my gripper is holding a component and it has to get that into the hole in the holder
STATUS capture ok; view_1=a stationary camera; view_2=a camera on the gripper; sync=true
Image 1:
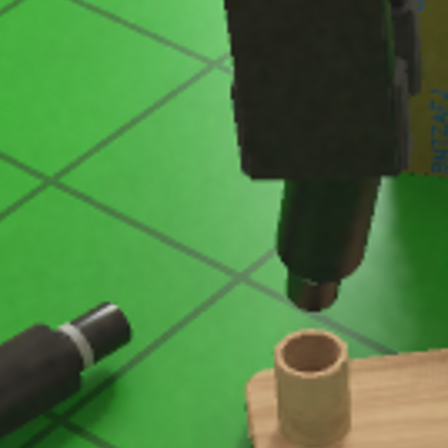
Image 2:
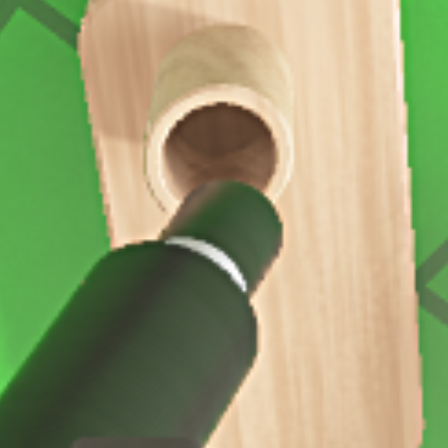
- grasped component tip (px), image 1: [311, 290]
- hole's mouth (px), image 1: [310, 352]
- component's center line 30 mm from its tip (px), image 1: [328, 200]
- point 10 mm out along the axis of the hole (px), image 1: [308, 312]
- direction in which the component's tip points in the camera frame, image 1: [-0.15, 0.39, 0.91]
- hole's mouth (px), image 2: [217, 160]
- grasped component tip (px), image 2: [231, 227]
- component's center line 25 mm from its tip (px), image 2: [126, 386]
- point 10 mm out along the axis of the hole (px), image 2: [214, 201]
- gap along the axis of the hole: 14 mm
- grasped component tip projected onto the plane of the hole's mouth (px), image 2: [234, 168]
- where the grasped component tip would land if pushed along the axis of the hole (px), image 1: [315, 346]

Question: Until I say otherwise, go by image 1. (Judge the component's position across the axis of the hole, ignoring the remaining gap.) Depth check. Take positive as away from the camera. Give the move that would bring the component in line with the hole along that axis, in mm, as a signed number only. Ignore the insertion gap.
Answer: -2

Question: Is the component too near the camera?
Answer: No

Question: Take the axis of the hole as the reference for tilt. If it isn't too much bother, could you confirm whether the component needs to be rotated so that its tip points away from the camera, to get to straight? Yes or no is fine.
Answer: No

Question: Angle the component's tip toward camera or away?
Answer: toward

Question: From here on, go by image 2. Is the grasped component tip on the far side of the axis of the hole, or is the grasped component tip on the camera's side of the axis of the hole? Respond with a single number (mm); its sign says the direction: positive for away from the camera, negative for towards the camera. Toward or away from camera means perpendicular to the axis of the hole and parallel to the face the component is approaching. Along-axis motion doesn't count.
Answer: 1

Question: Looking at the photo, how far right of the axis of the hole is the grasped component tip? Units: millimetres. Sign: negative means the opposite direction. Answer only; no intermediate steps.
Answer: 2
